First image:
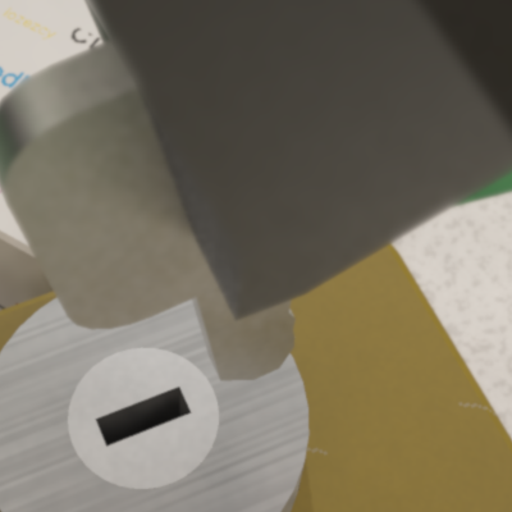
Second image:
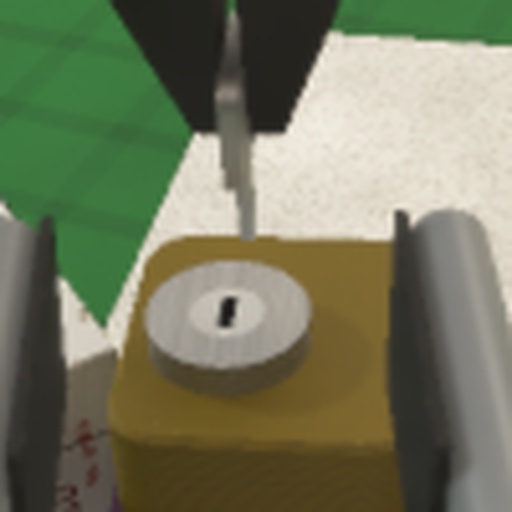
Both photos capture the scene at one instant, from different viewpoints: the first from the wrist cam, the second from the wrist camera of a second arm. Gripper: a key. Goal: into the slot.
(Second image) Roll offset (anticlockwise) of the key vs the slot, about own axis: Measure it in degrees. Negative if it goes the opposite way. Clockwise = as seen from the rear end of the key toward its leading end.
0
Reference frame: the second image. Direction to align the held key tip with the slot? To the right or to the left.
Left
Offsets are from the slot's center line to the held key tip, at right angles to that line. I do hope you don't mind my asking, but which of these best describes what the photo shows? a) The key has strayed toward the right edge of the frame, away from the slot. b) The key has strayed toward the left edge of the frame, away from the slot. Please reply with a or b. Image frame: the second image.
a
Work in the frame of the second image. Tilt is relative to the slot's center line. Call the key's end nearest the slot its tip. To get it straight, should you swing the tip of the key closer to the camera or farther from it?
closer
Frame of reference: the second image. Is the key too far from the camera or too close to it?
Too far from the camera, by 9 mm.
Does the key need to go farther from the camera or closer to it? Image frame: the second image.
Closer to the camera, by 9 mm.
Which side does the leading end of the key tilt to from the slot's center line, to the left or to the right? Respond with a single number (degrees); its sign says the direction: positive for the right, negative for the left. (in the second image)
1
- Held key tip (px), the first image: (260, 362)
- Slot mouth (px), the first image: (143, 416)
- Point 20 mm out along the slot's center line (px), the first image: (133, 313)
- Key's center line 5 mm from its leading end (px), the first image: (256, 339)
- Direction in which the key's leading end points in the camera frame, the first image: [0.12, 0.48, 0.87]
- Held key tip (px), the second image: (249, 236)
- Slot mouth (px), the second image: (227, 312)
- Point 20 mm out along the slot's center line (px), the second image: (220, 225)
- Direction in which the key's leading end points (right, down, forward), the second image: [0.08, 0.69, 0.72]
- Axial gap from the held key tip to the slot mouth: 10 mm
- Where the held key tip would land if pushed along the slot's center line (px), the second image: (252, 279)
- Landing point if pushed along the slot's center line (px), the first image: (255, 410)
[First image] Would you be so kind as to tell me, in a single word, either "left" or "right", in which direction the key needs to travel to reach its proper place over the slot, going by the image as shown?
left
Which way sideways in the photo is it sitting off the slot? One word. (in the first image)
right
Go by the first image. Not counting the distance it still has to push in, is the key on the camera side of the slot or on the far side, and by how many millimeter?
On the far side, 1 mm.
